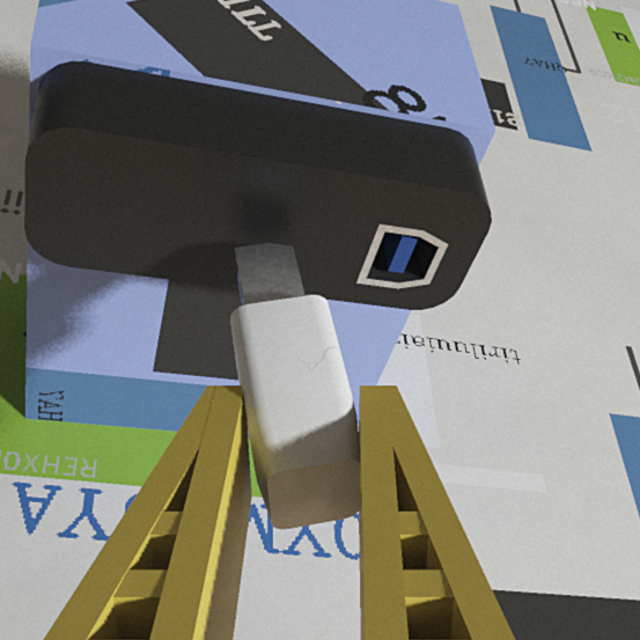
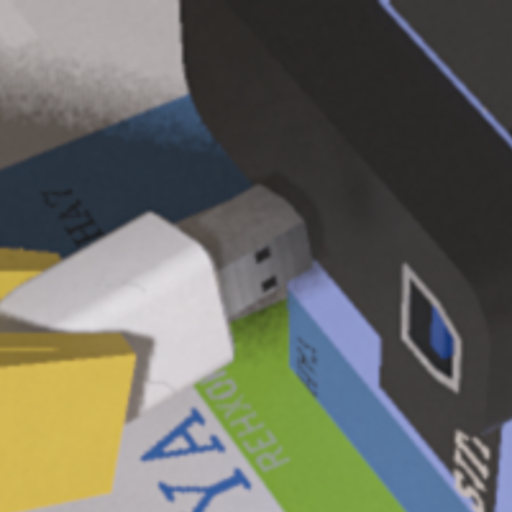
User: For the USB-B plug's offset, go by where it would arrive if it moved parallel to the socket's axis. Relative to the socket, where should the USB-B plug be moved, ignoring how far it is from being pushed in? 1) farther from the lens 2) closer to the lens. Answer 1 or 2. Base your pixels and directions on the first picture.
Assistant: 1
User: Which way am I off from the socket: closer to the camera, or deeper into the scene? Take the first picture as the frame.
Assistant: Closer to the camera.
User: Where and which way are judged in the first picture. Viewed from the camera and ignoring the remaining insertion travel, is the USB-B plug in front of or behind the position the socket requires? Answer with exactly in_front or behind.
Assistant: in_front
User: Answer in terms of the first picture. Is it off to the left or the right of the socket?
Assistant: left
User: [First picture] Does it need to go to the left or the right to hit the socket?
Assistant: right
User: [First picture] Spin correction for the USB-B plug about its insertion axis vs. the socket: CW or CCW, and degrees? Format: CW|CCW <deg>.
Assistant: CW 15.0
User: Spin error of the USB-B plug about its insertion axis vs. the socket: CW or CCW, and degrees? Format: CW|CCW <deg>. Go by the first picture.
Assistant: CCW 15.0
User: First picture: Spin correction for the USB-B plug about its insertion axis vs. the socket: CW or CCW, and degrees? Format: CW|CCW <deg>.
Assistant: CW 15.0
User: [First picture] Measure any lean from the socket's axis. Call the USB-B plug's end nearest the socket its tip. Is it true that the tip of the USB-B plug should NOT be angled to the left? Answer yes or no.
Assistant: yes
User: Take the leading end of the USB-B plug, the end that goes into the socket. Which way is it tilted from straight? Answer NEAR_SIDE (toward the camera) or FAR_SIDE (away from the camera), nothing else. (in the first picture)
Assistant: NEAR_SIDE
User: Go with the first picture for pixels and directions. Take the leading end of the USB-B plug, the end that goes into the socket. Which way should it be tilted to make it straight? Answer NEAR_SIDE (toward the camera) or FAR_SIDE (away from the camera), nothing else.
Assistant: FAR_SIDE
